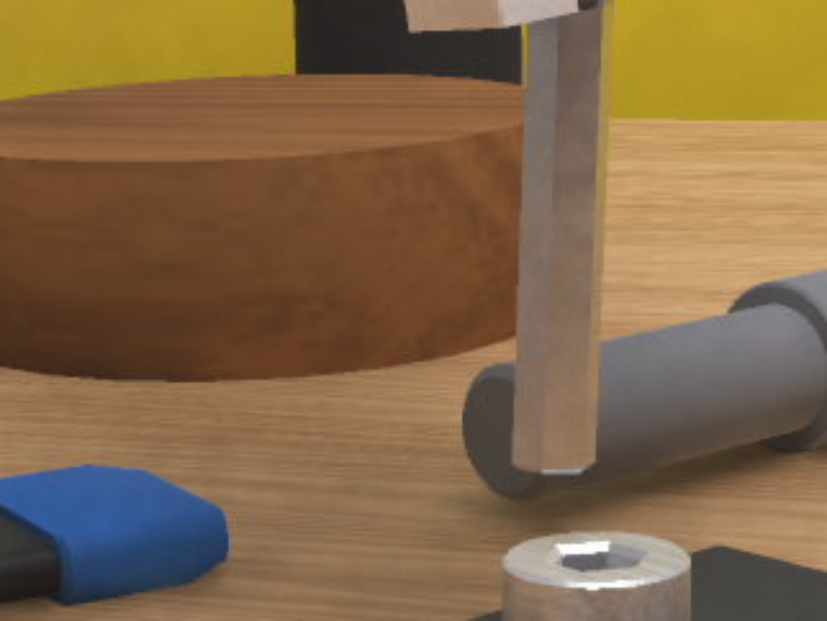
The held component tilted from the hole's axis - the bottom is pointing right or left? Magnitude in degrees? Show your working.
Bottom at [553, 468]
30 mm back along its center line: [566, 133]
If it were straight, that would be at [551, 136]
The difference has a component of 14.5 px right
At about 11.5 px/mm, that's 14.5 / 11.5 = 1.3 mm
Its top leans asin(1.3 / 30) = 2° that way, so its bottom points left
Answer: 2° left

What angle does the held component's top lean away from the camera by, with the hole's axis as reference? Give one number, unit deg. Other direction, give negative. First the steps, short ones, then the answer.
If it were straight, the held component would be seen about 75° from end-on
It's seen about 81° from end-on
Its top leans 81 - 75 = 6° away from the camera, so its bottom points towards the camera
Answer: 6

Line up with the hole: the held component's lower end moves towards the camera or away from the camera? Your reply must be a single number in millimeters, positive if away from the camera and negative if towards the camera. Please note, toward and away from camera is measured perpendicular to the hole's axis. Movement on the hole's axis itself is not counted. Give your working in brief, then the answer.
Bottom at [553, 468], hole at [595, 556]
Gap along the axis ≈ 7.0 mm
Pushed straight in, it lands at [553, 542]
Its miss has a component of 14.4 px away from the camera
Scale that way ≈ 3.11 px/mm
Offset = 14.4 / 3.11 = 4.6 mm
Answer: -4.6
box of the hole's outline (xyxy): [552, 544, 639, 568]
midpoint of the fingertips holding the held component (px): [586, 2]
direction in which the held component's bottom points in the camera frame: [-0.01, 0.98, 0.21]
